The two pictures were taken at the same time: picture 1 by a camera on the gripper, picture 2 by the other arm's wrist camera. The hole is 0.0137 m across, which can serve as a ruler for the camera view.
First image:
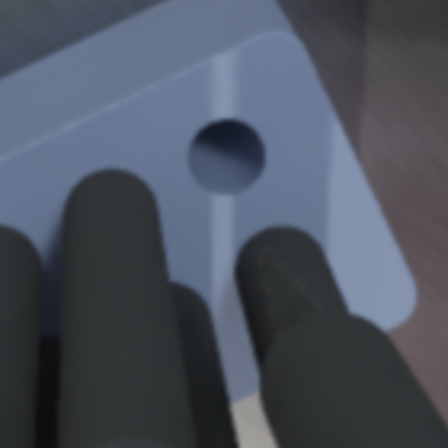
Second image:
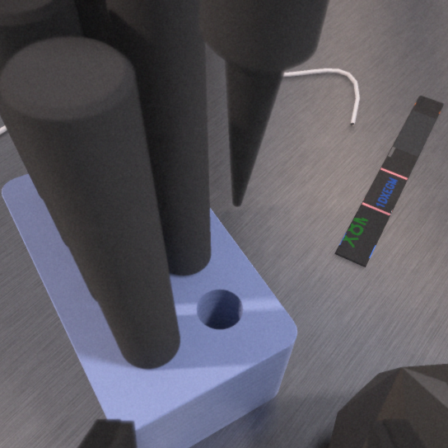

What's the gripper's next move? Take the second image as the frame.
Swing the gripped piece's back end 3° left and 3° away from the camera, pivoting on its tip. Move the gripped piece 3.6 mm left. Then push it straight in.
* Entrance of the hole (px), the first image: (226, 157)
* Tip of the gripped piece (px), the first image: (264, 252)
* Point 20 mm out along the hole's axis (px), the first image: (242, 206)
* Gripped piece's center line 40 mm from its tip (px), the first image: (343, 406)
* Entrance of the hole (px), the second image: (219, 309)
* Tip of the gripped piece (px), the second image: (237, 203)
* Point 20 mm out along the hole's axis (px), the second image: (219, 269)
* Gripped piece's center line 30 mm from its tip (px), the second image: (254, 68)
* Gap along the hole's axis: 43.3 mm
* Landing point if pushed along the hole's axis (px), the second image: (232, 307)
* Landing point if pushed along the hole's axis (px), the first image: (226, 136)
